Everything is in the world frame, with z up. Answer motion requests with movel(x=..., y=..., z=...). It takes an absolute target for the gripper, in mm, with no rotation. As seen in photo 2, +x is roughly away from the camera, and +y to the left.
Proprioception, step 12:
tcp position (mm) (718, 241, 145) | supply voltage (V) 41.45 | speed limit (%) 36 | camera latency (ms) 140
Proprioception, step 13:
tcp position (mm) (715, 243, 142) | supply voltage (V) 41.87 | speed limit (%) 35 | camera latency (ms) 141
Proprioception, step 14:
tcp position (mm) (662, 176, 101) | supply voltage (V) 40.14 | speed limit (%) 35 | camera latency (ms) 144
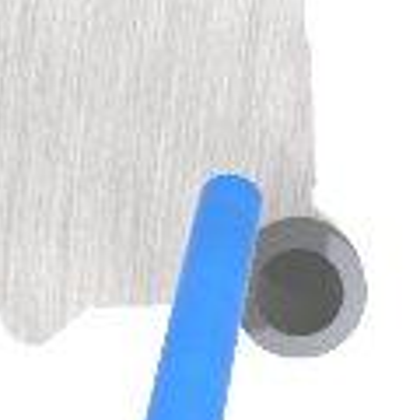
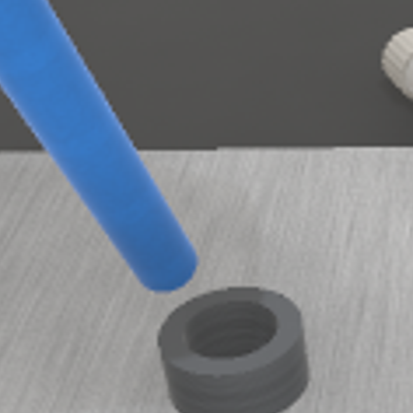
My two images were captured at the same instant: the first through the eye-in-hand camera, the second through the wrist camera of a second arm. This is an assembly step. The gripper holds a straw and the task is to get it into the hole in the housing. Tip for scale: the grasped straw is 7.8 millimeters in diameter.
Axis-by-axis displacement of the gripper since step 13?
(-53, -67, -41)

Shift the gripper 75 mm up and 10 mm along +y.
movel(x=662, y=186, z=176)

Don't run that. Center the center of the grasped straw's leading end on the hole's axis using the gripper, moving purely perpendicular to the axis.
movel(x=650, y=168, z=101)

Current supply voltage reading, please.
40.14 V
